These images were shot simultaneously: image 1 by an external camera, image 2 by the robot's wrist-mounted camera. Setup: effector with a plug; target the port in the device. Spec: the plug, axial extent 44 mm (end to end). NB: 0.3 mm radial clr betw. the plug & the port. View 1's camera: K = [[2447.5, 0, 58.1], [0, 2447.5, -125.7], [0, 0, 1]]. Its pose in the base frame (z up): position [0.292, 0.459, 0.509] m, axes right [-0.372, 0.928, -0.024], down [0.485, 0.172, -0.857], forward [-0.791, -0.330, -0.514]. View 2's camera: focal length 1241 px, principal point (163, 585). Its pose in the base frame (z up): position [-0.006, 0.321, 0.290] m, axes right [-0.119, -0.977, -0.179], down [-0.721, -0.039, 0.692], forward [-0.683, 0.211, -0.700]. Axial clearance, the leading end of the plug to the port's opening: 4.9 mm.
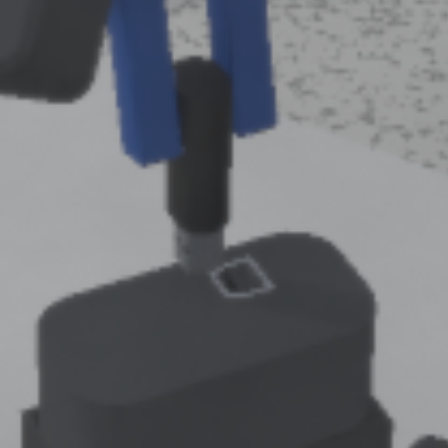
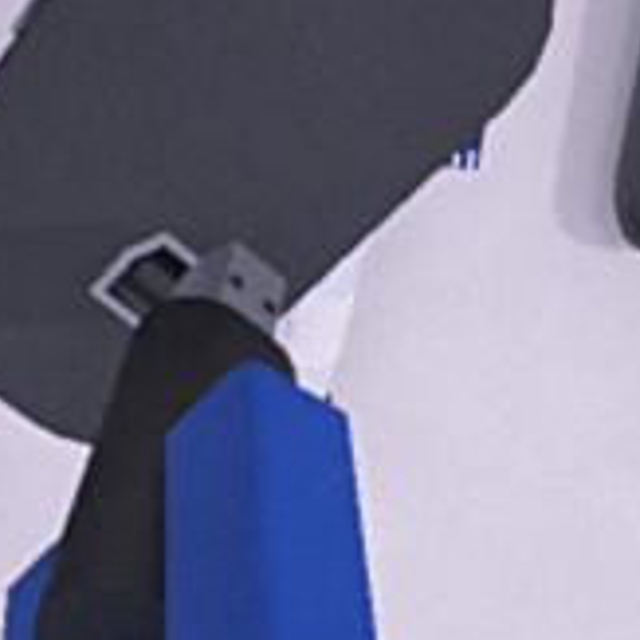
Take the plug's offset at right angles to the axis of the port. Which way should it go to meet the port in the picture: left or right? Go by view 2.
Left
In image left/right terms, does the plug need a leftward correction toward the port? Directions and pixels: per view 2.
Yes
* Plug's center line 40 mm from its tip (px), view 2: (150, 610)
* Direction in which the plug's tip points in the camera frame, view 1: [0.02, 0.86, 0.51]
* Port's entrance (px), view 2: (164, 292)
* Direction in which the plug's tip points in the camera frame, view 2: [0.18, -0.69, 0.70]
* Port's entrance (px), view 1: (239, 278)
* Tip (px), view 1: (197, 261)
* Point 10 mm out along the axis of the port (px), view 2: (144, 352)
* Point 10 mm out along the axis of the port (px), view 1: (240, 239)
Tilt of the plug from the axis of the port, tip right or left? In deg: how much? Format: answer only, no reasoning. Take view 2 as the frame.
0.0 deg
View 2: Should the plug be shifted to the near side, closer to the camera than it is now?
No
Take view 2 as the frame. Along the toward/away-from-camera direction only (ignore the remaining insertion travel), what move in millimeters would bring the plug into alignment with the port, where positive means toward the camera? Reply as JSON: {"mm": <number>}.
{"mm": -5.9}
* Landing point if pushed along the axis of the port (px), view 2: (242, 258)
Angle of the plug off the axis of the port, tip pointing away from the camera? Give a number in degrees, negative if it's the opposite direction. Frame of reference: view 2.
0.0
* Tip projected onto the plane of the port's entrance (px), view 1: (197, 280)
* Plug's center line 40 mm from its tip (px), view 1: (198, 96)
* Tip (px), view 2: (235, 286)
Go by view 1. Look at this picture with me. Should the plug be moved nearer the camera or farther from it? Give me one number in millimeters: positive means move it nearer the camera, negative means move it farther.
-0.9 mm
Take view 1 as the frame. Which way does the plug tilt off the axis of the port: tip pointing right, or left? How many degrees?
0.0 deg
